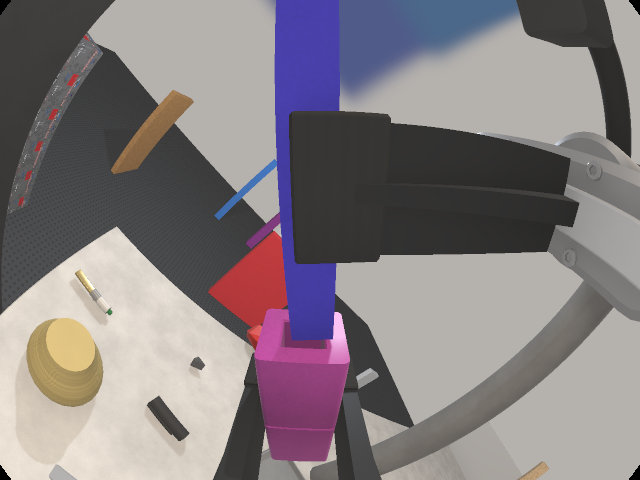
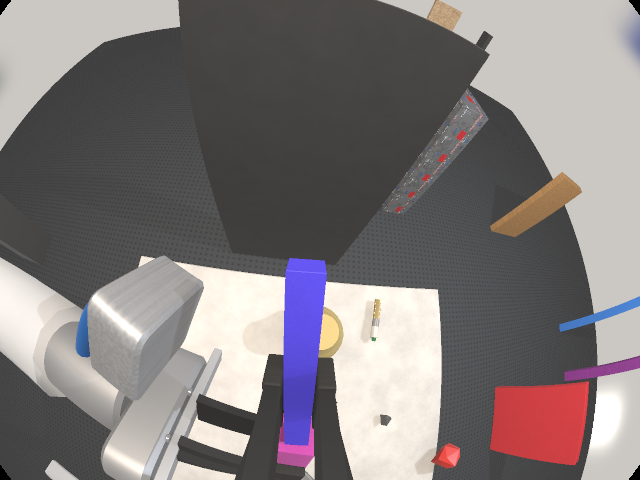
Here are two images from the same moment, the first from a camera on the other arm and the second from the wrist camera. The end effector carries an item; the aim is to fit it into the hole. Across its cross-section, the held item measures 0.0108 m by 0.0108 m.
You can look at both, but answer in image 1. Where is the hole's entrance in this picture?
(303, 333)
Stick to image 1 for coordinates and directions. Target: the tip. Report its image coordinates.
(311, 326)
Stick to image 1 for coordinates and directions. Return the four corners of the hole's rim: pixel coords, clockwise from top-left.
(284, 320), (323, 322), (324, 347), (280, 345)
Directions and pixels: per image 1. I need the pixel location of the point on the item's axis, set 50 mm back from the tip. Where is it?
(307, 128)
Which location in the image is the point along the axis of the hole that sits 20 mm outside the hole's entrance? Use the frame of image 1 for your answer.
(306, 266)
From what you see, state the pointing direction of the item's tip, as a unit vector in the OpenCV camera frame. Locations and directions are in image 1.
[0.00, 0.90, 0.44]
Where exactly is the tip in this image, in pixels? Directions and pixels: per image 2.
(296, 436)
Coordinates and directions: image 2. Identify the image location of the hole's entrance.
(292, 432)
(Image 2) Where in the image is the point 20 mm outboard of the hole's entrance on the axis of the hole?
(301, 414)
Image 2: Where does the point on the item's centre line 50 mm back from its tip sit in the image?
(300, 365)
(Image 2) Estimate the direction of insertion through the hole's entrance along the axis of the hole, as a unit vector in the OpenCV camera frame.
[-0.25, 0.92, 0.29]
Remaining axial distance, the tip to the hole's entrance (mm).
1 mm
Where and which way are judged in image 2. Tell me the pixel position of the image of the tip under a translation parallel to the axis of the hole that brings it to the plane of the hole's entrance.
(296, 437)
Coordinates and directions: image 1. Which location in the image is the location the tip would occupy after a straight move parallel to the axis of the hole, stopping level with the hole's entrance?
(311, 329)
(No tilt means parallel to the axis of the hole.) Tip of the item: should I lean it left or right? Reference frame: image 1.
Left.
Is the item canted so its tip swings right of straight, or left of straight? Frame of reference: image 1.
Right
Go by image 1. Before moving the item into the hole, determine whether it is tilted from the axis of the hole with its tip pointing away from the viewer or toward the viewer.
Away
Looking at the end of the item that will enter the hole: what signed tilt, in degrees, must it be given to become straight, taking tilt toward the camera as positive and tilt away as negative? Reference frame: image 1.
10°
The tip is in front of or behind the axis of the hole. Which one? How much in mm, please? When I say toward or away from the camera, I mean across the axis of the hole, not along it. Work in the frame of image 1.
Behind, 2 mm
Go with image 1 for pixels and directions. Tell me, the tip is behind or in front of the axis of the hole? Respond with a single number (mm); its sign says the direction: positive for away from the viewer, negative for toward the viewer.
2
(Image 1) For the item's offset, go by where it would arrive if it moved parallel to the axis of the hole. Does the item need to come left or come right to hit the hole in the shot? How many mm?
Left, 2 mm
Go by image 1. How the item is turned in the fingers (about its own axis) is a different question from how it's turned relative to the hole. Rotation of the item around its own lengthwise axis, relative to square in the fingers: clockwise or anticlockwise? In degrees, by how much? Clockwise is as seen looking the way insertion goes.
0 deg
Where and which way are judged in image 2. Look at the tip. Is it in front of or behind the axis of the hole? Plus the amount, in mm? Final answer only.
In front, 2 mm
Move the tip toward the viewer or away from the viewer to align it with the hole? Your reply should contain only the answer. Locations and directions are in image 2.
Away
